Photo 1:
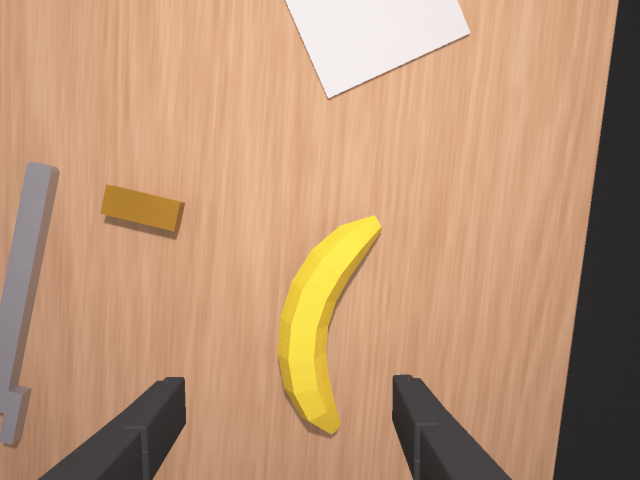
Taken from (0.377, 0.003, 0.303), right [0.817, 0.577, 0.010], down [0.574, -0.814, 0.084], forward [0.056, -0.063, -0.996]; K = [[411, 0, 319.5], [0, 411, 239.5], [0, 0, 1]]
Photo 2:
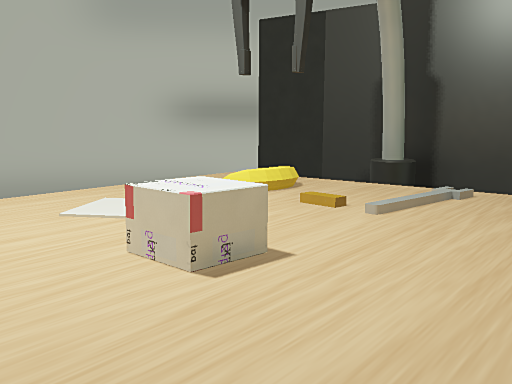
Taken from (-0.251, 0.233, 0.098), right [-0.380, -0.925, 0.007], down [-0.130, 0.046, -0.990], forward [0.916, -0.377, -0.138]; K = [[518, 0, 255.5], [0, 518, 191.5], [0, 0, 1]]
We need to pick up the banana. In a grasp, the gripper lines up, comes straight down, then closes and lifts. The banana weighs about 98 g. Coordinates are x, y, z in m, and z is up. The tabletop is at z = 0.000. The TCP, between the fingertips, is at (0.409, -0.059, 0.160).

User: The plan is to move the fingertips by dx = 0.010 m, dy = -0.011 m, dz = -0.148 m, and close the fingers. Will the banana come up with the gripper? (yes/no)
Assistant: yes

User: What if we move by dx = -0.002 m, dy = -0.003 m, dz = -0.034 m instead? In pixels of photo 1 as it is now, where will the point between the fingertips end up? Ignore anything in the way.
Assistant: (285, 366)

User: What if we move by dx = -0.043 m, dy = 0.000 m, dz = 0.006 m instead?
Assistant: (182, 337)

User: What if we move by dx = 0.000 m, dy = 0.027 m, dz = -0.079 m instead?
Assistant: (326, 292)

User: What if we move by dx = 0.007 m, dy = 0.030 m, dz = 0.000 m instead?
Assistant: (354, 343)

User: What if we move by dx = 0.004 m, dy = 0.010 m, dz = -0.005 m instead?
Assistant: (314, 376)

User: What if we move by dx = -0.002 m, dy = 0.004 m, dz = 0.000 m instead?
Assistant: (290, 388)
